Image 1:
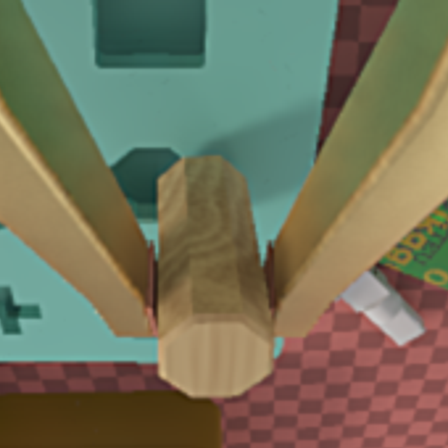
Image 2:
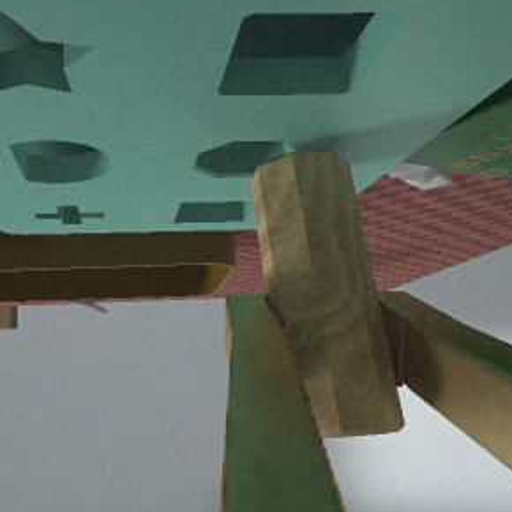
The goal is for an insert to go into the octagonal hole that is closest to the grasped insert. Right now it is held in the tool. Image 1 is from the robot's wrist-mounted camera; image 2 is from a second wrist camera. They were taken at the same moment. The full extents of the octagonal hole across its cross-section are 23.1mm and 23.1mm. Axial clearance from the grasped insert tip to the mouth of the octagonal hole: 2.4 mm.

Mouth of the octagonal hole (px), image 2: (244, 161)
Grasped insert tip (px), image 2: (297, 168)
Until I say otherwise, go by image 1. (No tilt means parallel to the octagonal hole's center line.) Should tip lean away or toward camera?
toward
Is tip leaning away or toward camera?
away
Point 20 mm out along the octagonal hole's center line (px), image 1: (148, 236)
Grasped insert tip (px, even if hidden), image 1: (202, 191)
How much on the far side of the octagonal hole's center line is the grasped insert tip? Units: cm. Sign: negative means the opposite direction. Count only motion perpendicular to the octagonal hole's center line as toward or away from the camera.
-0.10
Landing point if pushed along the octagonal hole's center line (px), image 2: (296, 159)
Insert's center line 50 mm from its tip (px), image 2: (335, 378)
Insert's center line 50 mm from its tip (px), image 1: (213, 320)
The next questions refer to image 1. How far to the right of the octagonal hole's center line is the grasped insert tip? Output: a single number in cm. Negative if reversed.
1.27
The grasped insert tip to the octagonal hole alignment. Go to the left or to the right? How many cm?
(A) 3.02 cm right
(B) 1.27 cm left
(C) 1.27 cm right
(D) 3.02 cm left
B
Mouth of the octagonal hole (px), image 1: (152, 187)
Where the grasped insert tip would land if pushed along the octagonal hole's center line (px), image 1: (202, 185)
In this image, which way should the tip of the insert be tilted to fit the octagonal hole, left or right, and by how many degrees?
Right, 2 degrees
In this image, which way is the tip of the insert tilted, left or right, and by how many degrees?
Left, 2 degrees
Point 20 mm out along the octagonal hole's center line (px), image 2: (250, 240)
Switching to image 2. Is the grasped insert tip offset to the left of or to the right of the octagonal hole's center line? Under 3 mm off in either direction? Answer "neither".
Right
